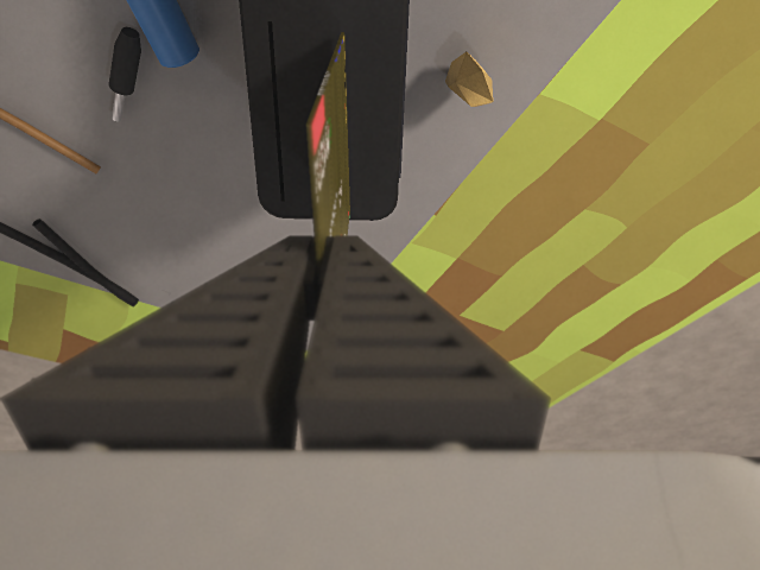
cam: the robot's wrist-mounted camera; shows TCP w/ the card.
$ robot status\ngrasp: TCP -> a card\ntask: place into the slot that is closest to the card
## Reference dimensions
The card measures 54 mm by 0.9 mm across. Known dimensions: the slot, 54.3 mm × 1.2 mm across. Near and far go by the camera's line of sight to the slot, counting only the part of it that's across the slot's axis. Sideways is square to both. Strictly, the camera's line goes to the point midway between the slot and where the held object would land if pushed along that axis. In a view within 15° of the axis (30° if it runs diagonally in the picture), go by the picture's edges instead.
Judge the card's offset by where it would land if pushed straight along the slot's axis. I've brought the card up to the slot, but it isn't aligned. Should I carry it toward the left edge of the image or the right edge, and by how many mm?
The left edge, 20.4 mm

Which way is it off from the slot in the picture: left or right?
Right

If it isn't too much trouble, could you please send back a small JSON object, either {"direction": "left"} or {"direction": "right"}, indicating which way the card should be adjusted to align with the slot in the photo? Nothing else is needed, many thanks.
{"direction": "left"}

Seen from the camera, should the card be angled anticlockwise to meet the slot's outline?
No

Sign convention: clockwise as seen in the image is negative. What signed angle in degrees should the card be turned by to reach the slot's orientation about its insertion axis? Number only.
-2

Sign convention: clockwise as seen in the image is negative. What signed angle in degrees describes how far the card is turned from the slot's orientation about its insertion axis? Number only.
2
